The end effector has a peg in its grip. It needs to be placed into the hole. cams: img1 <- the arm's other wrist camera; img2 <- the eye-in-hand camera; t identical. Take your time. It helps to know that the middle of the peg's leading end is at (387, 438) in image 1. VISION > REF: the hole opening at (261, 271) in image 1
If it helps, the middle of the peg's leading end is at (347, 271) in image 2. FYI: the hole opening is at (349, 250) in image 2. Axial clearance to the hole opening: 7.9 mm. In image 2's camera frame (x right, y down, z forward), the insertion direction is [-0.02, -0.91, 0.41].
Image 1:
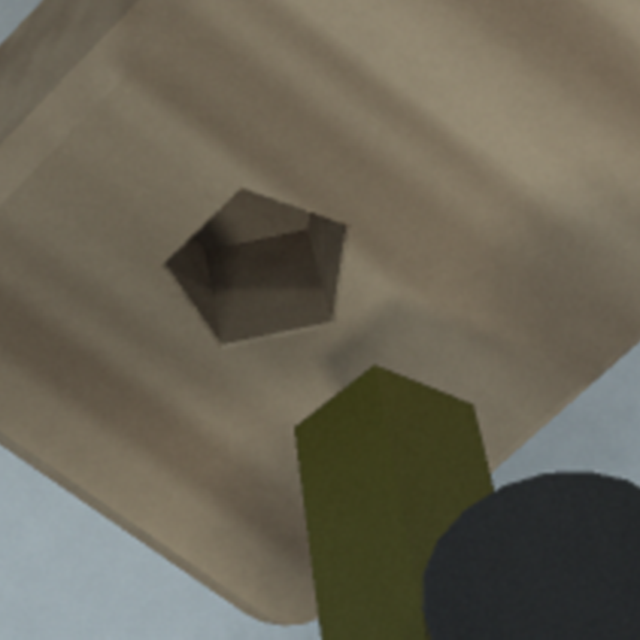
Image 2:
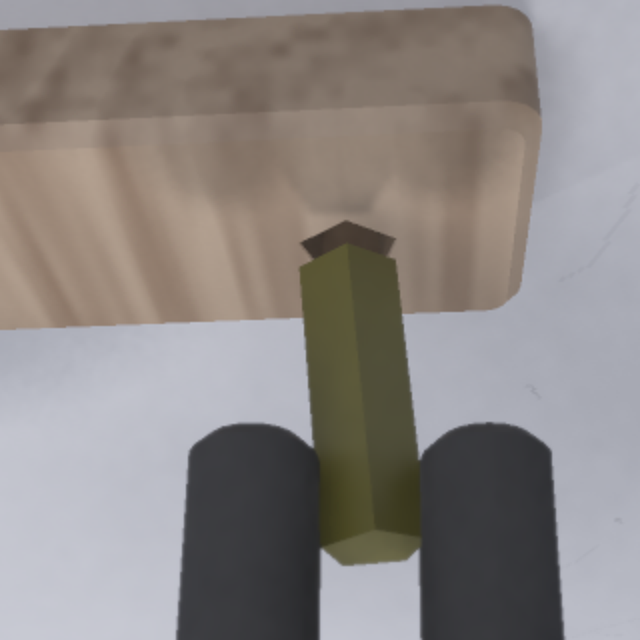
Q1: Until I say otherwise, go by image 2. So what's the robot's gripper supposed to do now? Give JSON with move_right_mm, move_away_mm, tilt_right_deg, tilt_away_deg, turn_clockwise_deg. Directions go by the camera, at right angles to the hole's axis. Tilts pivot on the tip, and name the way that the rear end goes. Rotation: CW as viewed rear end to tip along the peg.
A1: {"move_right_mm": 0.2, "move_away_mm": 8.0, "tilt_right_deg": -4, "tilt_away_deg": 0, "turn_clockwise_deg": -3}
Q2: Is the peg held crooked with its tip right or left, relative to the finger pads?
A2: Left
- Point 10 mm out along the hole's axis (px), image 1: (285, 379)
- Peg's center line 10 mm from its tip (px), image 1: (412, 575)
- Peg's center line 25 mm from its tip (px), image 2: (370, 504)
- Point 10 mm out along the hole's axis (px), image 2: (350, 330)
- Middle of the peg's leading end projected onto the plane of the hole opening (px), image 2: (346, 206)
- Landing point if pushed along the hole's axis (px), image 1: (362, 351)
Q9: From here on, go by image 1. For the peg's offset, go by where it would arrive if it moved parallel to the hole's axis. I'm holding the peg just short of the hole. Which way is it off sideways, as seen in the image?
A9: Right.
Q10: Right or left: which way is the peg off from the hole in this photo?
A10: It's off to the right.
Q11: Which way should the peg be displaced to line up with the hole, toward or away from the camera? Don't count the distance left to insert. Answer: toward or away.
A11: toward
